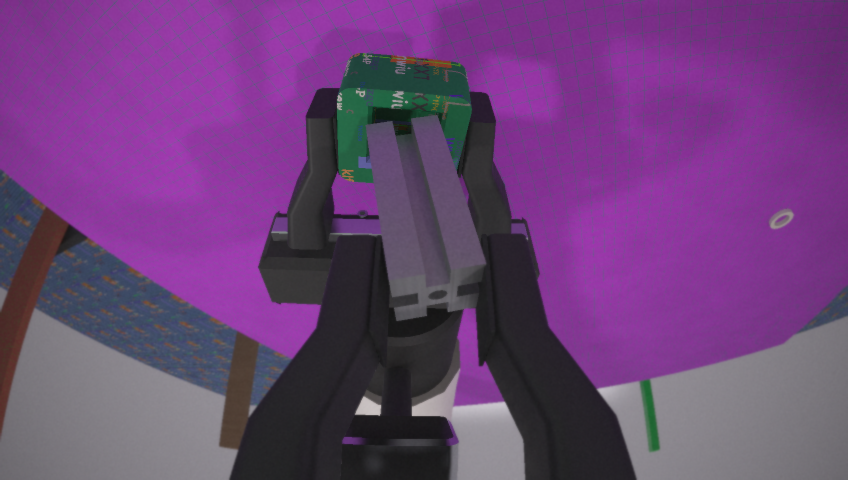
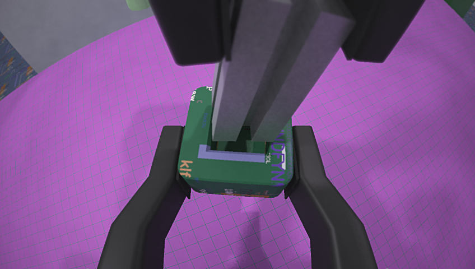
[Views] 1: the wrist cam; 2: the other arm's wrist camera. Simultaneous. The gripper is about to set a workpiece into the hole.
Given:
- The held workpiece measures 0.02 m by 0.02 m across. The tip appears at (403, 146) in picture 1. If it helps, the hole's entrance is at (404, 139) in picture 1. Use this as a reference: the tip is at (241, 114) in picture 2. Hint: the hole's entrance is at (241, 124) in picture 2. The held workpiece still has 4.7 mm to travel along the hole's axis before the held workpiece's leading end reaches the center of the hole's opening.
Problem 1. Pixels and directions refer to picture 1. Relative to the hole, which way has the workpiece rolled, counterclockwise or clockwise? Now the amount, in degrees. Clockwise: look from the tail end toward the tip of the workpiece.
8.3 degrees counterclockwise
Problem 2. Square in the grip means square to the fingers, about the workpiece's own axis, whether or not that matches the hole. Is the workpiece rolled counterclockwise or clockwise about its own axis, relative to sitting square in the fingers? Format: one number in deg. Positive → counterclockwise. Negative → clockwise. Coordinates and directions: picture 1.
-0.1
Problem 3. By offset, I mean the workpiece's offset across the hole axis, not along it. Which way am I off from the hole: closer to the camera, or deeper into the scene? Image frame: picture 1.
Closer to the camera.
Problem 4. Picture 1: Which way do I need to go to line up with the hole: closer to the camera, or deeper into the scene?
Deeper into the scene.
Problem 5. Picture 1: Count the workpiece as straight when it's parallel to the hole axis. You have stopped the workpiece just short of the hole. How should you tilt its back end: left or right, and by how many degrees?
Left, 10.8°
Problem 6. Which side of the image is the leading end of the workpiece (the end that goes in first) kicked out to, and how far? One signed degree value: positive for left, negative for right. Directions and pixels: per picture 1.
10.8°
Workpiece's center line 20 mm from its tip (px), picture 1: (415, 196)
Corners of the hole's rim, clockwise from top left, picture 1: (372, 109), (443, 115), (433, 165), (369, 160)
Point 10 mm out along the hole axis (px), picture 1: (403, 161)
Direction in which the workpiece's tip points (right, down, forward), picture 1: [-0.18, -0.80, 0.57]
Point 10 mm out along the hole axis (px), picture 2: (241, 108)
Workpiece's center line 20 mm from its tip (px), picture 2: (255, 76)
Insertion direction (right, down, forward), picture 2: [0.01, 0.45, 0.89]
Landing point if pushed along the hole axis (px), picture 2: (241, 121)
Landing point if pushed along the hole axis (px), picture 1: (404, 136)
